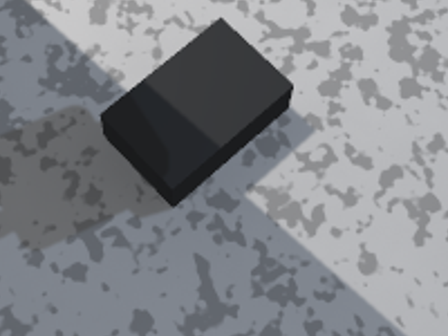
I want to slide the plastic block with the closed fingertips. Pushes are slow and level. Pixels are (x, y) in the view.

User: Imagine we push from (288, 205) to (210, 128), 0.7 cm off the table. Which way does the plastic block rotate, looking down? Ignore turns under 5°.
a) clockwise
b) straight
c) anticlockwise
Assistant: b
